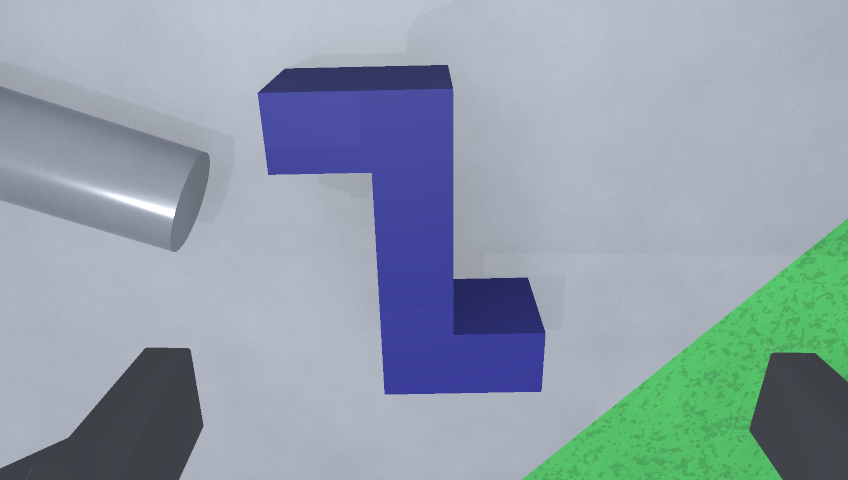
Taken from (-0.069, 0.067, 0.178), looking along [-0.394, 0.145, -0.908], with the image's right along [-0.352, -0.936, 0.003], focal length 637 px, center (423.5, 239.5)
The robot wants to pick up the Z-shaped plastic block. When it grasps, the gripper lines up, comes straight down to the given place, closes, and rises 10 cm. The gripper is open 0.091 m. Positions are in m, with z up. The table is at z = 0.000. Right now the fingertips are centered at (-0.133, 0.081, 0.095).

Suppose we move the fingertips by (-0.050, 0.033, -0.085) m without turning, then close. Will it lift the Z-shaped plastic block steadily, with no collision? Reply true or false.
false
